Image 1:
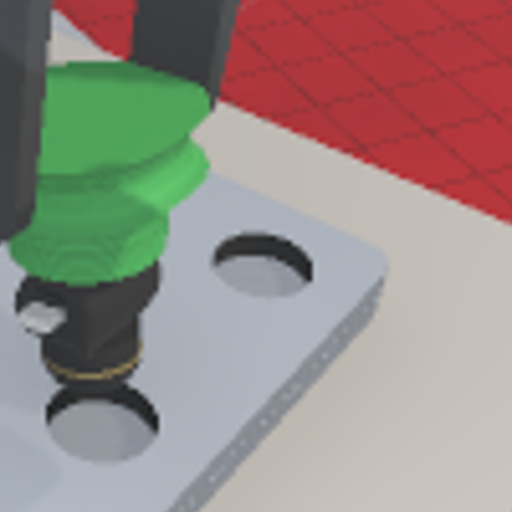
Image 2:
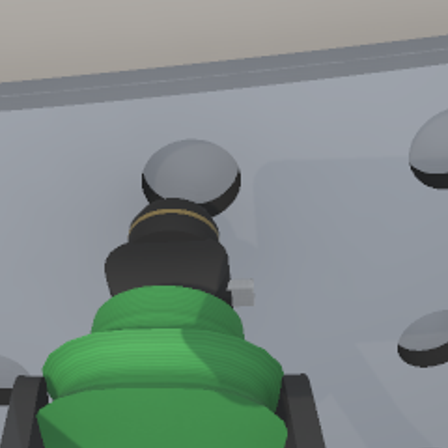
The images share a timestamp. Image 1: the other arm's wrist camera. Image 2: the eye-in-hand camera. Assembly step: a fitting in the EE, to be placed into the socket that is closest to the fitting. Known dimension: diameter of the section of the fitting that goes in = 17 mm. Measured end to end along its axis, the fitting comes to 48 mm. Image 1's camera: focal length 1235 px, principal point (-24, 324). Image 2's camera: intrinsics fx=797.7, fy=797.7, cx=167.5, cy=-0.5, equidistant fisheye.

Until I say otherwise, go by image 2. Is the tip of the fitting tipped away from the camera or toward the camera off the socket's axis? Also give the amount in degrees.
10° toward

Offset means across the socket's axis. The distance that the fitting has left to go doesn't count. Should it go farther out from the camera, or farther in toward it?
Farther in toward the camera, 6 mm.

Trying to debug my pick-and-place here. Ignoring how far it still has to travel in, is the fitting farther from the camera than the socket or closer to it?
Farther

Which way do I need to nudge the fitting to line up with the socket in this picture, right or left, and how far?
Right, 3 mm

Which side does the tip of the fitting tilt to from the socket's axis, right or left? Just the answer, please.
Right

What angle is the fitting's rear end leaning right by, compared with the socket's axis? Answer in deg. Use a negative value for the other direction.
-3
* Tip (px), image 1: (92, 368)
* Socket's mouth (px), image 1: (101, 419)
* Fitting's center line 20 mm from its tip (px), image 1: (88, 269)
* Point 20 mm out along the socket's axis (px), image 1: (110, 335)
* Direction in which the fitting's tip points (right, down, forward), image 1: [0.09, 0.82, 0.56]
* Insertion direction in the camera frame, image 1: [0.00, 0.72, 0.69]
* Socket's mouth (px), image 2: (191, 181)
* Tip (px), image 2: (174, 223)
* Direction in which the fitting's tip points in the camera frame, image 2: [0.05, -0.51, 0.86]
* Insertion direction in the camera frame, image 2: [0.00, -0.35, 0.94]
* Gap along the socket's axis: 6 mm
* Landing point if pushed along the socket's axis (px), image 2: (174, 205)
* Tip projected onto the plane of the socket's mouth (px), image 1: (90, 392)

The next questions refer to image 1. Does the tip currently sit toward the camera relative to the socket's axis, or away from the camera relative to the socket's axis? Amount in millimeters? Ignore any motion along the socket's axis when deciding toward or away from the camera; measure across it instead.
6 mm away

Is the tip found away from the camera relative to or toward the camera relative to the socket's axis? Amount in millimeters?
6 mm away
